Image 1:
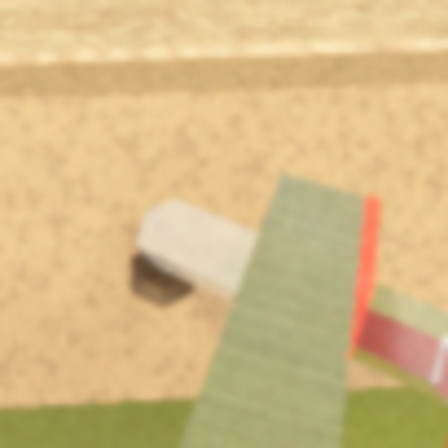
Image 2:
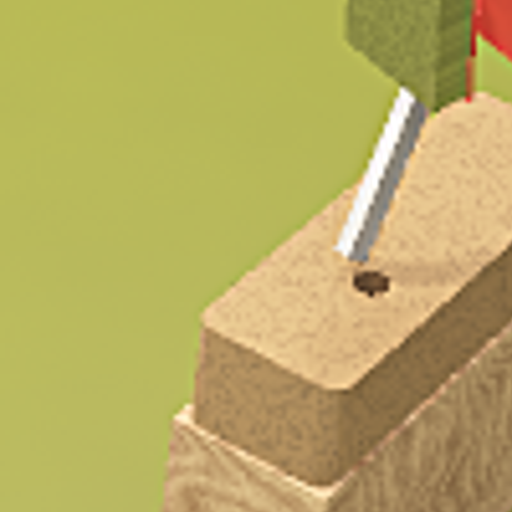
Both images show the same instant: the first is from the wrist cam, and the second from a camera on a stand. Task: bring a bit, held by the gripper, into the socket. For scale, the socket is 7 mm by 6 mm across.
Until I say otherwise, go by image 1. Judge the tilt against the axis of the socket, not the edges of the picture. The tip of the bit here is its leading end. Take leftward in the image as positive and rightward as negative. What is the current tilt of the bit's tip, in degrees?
27°
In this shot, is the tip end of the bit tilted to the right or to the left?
It's tilted to the left.
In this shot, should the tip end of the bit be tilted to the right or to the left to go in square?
It should be tilted to the right.
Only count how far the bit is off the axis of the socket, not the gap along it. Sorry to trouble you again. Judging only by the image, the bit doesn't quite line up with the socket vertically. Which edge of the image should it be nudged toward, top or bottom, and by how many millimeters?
Bottom, 5 mm
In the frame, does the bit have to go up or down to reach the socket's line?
It has to go down in the frame.
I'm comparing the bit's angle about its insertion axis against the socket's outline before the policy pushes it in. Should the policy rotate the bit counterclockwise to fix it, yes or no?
Yes.
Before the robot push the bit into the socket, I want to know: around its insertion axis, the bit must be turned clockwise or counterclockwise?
Counterclockwise
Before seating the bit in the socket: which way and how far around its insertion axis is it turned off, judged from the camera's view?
clockwise 18°
